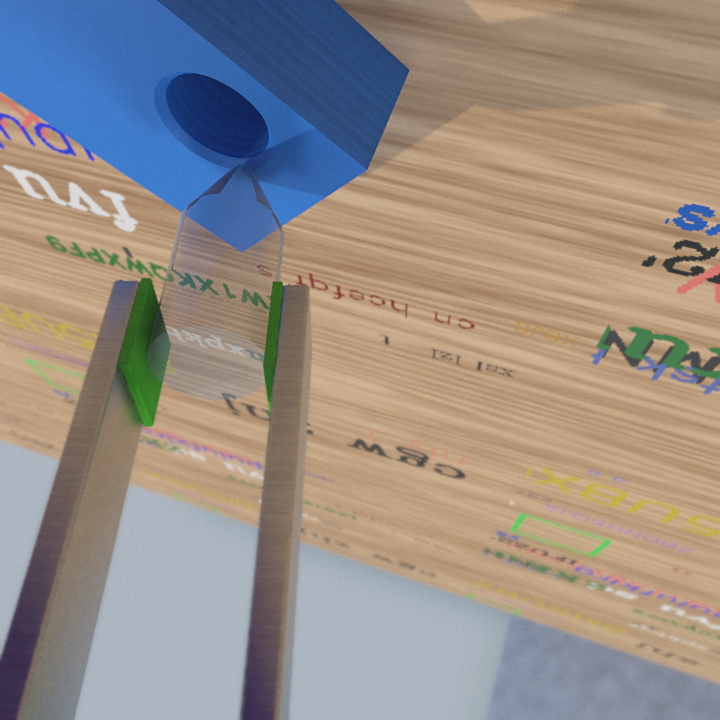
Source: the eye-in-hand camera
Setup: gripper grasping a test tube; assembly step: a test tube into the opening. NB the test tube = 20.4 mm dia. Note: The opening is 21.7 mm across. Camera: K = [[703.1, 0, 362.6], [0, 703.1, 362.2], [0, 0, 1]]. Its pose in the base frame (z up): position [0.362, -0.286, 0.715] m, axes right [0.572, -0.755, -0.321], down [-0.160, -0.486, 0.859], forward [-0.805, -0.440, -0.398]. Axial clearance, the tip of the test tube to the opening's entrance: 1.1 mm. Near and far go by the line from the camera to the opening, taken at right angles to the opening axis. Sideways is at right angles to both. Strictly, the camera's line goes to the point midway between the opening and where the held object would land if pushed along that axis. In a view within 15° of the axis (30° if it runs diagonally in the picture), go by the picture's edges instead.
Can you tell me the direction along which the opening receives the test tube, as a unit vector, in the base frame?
[0.00, 0.00, -1.00]

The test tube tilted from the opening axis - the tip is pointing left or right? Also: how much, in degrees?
10° left

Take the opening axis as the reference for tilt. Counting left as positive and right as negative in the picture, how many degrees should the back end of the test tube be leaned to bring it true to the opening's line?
10°

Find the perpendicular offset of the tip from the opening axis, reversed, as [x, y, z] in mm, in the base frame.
[6.9, 10.8, 0.0]

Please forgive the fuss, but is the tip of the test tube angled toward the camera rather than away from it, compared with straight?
No

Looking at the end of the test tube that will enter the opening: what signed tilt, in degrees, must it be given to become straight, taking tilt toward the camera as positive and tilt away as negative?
20°

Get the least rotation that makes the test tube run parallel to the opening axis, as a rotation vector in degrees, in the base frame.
[-7, -21, 0]

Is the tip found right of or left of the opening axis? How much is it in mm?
9 mm right

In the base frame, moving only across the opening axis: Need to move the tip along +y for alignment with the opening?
yes

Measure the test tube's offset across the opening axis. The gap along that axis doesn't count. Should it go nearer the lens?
Yes

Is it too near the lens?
No

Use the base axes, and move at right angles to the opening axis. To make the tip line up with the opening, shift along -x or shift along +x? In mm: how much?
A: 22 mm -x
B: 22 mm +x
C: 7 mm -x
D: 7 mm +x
D

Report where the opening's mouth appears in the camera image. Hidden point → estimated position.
[214, 124]

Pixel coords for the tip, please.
[242, 175]

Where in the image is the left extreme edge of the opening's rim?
[163, 93]

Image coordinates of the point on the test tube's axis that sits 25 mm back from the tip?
[227, 258]

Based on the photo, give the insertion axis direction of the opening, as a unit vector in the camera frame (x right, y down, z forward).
[0.32, -0.86, 0.40]

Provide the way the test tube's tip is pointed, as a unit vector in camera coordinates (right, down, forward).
[0.01, -0.79, 0.61]

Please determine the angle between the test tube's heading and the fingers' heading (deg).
0

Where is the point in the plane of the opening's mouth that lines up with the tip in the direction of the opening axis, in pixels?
[244, 171]
